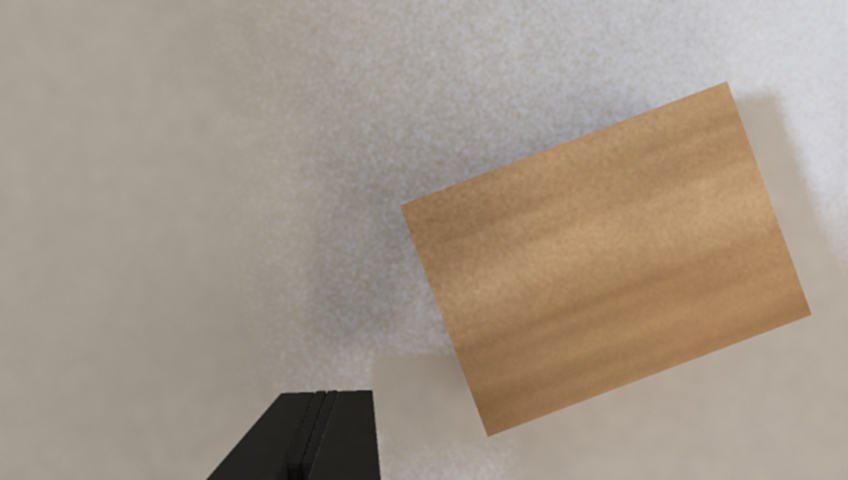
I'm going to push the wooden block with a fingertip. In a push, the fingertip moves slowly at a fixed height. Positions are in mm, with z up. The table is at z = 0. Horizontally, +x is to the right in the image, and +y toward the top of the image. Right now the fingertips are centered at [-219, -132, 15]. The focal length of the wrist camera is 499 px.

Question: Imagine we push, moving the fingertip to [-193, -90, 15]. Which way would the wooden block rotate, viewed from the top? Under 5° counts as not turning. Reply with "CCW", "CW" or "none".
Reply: CW

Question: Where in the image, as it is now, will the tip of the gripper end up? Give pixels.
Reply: [463, 215]
